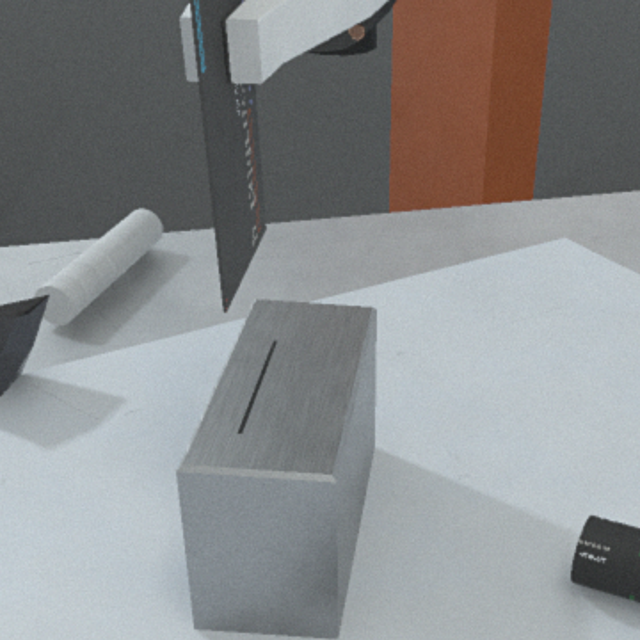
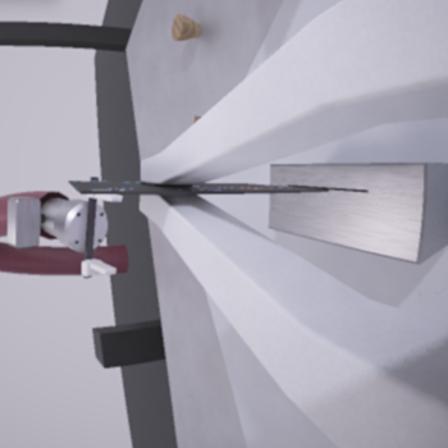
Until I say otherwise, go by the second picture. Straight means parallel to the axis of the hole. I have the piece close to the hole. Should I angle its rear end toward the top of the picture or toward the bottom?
Bottom

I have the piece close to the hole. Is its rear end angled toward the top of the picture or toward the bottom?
Top

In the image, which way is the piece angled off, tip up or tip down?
Tip down

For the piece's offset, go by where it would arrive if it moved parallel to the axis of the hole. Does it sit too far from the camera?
No.

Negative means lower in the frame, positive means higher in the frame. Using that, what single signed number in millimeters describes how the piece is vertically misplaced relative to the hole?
+1.8 mm

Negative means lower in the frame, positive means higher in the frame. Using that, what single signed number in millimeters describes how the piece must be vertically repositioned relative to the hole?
-1.8 mm
